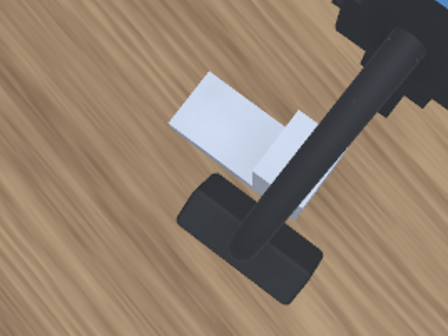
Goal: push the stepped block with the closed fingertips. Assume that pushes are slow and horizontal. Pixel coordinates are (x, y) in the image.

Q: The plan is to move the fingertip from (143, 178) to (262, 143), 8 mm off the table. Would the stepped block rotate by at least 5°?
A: Yes.
